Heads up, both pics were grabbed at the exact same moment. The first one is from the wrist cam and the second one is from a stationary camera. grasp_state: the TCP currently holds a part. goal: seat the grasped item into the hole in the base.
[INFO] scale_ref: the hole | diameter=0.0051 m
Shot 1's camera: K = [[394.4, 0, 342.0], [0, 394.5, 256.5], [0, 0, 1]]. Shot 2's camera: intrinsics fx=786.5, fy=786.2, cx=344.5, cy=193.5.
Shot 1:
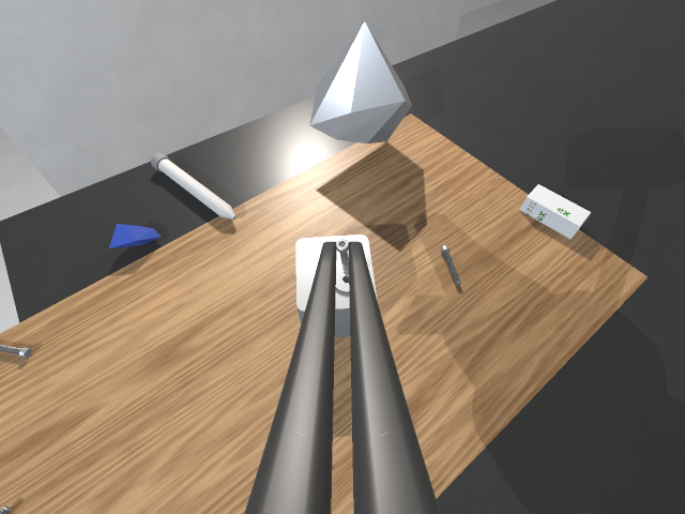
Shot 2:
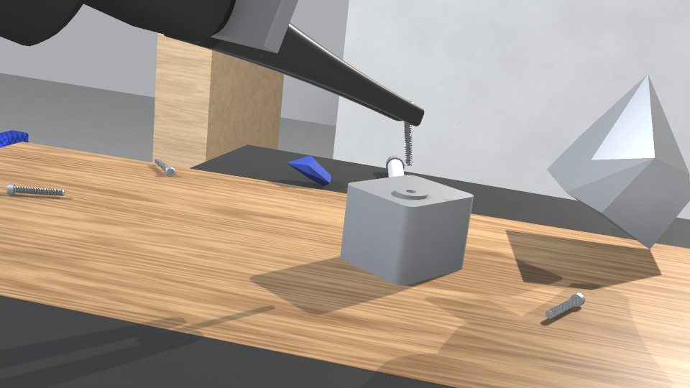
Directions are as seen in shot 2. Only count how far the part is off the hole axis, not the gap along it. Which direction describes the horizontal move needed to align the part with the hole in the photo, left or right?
Right

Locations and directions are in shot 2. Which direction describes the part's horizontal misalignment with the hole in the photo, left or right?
Left

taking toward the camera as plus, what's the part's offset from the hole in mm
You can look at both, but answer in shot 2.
+2.9 mm

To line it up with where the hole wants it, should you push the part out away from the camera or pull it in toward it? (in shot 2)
Push out

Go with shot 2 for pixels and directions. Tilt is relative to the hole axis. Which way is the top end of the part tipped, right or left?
It's tipped left.

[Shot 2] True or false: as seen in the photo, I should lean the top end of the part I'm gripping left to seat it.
False
